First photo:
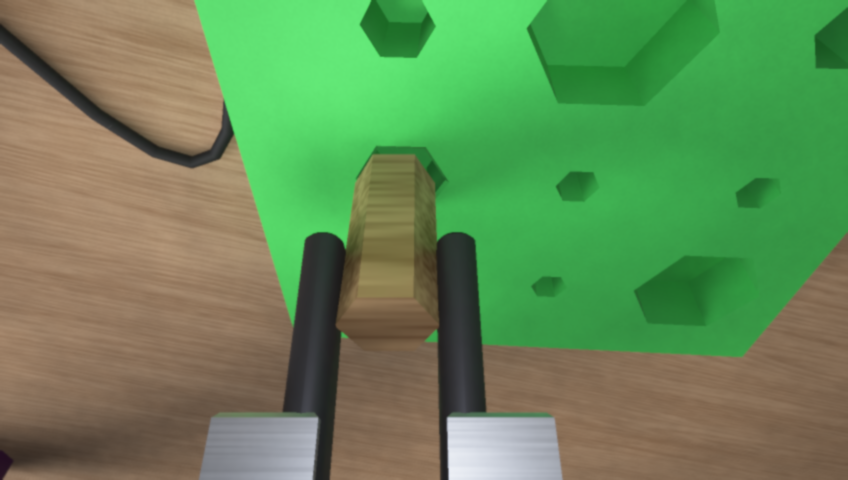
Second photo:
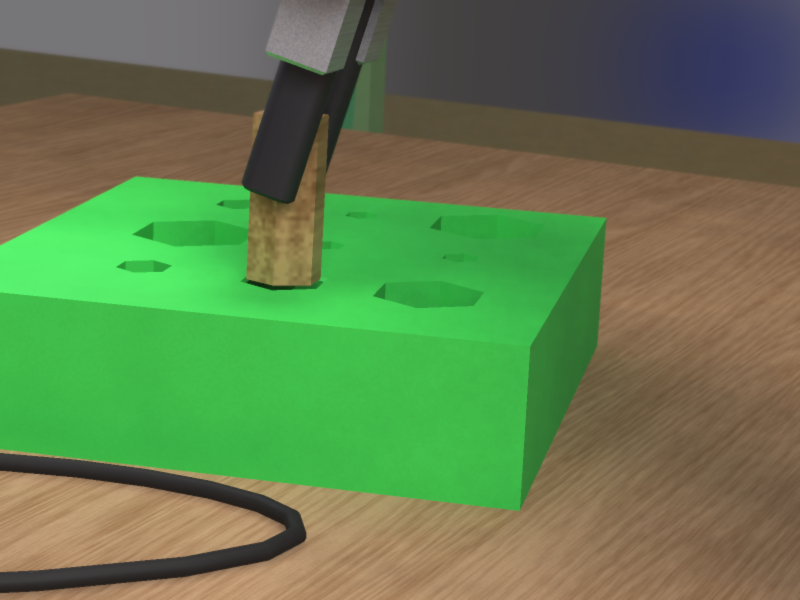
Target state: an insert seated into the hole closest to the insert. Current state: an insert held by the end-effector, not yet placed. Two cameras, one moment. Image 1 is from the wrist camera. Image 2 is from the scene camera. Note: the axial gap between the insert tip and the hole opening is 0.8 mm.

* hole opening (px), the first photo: (402, 180)
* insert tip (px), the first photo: (395, 183)
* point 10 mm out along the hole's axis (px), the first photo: (398, 205)
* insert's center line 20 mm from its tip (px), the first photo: (392, 236)
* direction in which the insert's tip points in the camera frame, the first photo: [0.00, -0.70, 0.71]
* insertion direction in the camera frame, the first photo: [0.06, -0.70, 0.71]
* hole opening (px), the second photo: (284, 279)
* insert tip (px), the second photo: (283, 278)
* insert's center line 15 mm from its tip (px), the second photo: (286, 224)
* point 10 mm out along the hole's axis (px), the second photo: (285, 244)
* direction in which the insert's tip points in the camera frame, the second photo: [-0.06, 0.98, 0.20]
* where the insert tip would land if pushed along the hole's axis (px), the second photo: (283, 281)
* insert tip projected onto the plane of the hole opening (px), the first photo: (395, 181)
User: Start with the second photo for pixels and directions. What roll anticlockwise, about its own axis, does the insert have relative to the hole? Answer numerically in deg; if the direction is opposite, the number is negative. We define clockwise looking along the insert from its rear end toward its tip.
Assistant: 0
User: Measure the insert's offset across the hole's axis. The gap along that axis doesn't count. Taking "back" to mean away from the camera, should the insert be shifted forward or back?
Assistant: back
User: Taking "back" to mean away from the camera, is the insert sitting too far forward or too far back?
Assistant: too far forward
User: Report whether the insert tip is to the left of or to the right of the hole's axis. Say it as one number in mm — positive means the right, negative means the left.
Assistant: -0.2
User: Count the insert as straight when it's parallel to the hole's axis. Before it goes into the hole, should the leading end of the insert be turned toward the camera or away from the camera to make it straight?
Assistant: away
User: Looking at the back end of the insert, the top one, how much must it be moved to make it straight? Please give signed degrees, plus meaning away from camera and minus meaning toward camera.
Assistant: -3°
